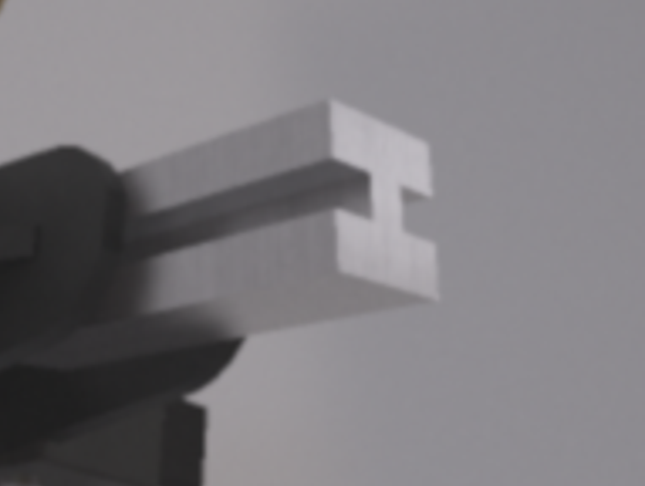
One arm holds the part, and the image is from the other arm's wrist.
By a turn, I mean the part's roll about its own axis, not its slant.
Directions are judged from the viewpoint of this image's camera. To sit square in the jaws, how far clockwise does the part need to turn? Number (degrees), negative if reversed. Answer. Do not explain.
9

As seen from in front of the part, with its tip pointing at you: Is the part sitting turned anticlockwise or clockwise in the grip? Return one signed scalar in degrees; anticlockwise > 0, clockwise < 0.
9

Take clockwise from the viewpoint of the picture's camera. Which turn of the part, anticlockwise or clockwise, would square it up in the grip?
clockwise
